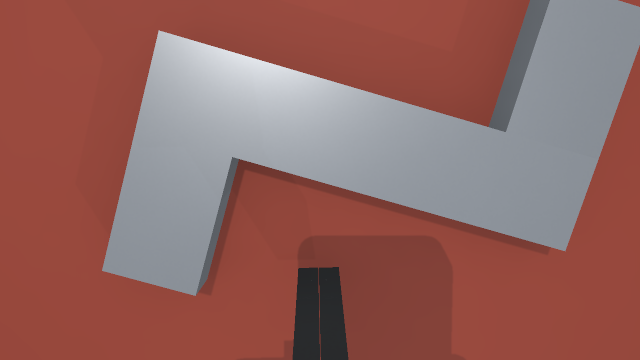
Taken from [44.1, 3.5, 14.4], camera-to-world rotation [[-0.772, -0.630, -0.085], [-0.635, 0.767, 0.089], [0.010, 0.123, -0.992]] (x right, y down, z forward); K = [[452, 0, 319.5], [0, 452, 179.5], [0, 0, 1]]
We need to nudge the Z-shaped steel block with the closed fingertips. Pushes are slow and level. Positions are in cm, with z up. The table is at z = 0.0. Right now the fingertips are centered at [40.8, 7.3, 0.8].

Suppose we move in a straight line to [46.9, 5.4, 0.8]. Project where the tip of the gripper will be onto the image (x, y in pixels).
[200, 116]

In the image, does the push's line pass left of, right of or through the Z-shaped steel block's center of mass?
Left of it

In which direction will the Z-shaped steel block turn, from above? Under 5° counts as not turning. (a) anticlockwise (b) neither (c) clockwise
c
